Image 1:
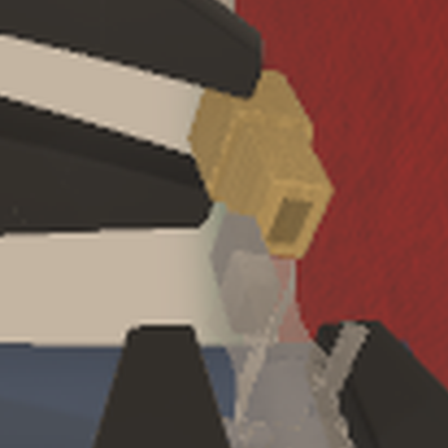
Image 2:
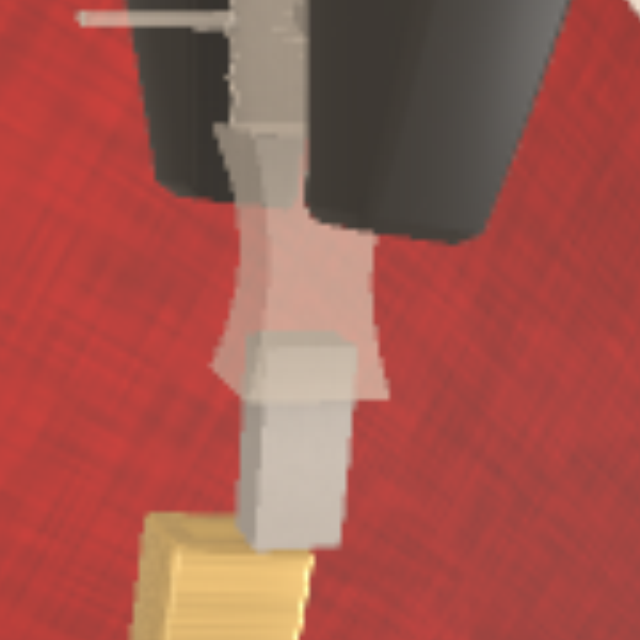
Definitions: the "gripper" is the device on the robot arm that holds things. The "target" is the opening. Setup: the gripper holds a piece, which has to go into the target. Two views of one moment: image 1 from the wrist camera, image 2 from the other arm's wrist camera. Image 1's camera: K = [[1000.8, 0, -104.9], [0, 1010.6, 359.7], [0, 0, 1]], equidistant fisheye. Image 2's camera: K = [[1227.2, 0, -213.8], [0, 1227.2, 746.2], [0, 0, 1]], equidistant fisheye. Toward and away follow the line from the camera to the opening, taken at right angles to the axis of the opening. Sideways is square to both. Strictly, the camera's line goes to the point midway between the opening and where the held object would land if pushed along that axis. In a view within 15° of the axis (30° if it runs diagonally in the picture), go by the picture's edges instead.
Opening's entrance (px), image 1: [289, 222]
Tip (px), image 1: [231, 236]
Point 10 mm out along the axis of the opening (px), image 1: [314, 279]
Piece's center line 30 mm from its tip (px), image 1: [289, 416]
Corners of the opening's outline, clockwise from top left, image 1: [283, 198], [313, 202], [294, 245], [264, 242]
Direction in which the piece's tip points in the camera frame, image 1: [0.08, -0.64, 0.76]
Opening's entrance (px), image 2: [228, 530]
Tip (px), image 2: [287, 537]
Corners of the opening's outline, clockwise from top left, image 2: [178, 520], [260, 523], [279, 541], [194, 537]
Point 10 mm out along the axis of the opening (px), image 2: [244, 399]
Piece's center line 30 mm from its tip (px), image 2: [307, 91]
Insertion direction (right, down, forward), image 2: [0.00, 0.88, 0.48]
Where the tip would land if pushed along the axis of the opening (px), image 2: [282, 567]
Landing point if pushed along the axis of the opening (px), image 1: [227, 224]
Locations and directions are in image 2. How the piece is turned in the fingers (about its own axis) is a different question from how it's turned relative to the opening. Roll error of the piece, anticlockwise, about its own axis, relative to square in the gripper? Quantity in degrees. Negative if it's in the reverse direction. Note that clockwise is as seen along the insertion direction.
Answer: -7
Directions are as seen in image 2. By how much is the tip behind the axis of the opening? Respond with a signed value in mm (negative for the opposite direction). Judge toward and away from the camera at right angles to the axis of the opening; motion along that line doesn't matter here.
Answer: -6.6
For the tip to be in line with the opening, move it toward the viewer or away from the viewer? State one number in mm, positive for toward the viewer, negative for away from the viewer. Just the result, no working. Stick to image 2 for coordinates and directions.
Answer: -6.6
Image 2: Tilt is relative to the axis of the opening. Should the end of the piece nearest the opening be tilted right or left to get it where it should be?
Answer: left
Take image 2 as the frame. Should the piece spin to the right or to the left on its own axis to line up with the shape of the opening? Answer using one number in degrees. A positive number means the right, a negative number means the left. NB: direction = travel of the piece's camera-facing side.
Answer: -1
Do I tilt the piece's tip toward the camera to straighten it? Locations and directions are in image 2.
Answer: Yes.
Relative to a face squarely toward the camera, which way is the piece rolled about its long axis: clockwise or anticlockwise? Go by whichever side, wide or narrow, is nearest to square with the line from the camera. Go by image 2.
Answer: Anticlockwise
